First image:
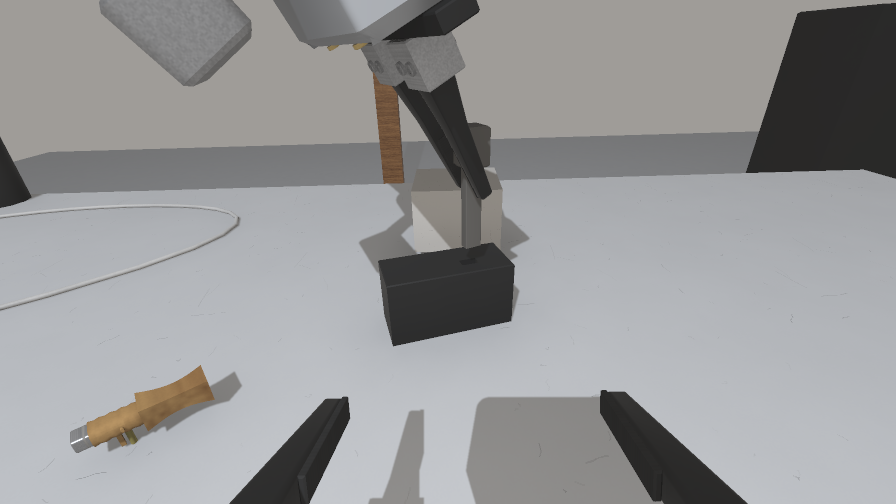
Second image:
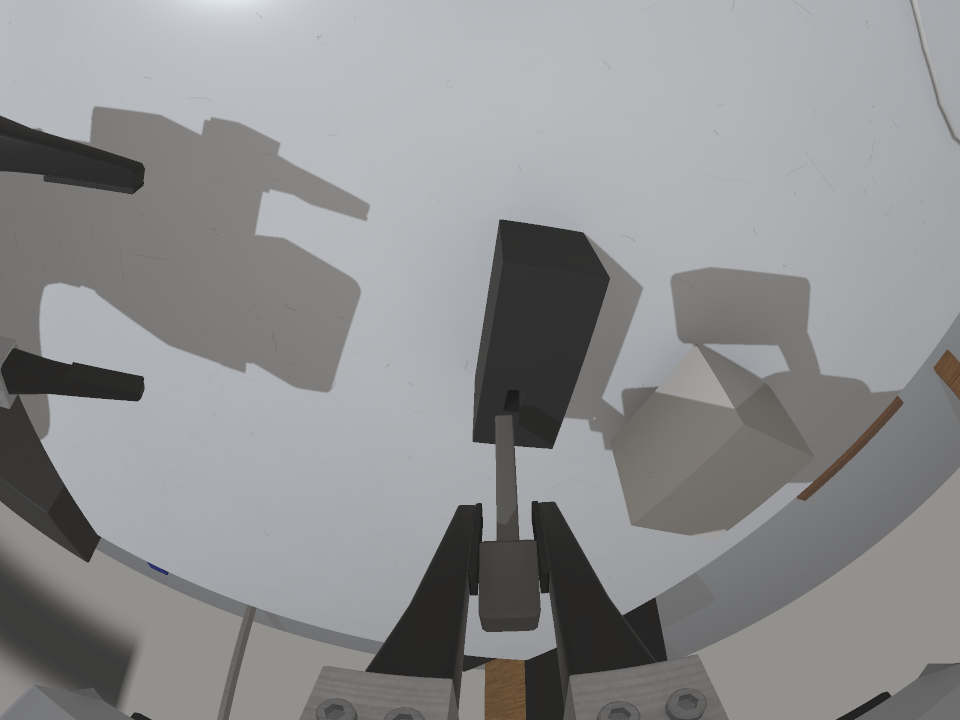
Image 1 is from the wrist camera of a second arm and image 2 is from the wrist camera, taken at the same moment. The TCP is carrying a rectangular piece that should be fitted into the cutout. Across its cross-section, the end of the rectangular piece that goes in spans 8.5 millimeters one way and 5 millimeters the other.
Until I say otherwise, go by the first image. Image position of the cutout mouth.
(468, 261)
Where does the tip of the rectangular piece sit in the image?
(471, 245)
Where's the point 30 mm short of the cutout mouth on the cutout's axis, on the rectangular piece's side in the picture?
(468, 206)
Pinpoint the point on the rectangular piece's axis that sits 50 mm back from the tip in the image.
(471, 142)
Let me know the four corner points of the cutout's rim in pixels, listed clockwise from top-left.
(458, 260), (475, 257), (478, 262), (462, 265)
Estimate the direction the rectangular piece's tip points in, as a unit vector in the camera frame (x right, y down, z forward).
[0.03, 0.89, 0.46]
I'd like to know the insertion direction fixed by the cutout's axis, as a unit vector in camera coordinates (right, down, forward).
[0.03, 0.89, 0.46]
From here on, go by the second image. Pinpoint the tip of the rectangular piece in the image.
(504, 426)
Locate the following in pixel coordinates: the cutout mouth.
(514, 401)
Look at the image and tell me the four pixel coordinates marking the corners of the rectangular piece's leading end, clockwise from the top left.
(495, 415), (512, 415), (513, 435), (496, 436)
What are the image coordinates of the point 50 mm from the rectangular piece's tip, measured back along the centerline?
(509, 593)
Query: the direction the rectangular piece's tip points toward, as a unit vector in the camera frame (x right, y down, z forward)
[0.02, -0.60, 0.80]
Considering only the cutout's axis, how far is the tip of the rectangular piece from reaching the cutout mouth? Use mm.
11.0 mm
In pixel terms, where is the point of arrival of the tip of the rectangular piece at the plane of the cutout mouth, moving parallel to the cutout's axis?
(503, 400)
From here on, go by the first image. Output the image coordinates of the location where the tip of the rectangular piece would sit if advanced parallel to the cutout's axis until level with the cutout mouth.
(471, 264)
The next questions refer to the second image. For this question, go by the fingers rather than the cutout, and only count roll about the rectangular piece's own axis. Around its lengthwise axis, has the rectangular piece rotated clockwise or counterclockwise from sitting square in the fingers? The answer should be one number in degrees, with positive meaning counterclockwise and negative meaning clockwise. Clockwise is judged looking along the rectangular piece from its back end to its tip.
0
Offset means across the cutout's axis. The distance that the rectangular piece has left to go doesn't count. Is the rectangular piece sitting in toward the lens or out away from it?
in
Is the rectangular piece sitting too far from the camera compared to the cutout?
No
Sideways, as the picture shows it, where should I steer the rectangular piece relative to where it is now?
Further right
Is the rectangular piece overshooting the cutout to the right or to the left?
left
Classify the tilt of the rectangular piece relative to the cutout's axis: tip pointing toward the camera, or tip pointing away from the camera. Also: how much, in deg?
0 degrees
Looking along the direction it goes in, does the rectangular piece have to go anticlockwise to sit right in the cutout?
No
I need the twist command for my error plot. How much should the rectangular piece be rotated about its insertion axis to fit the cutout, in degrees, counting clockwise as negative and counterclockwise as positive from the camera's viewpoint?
-11°
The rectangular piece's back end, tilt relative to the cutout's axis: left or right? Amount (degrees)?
0 degrees
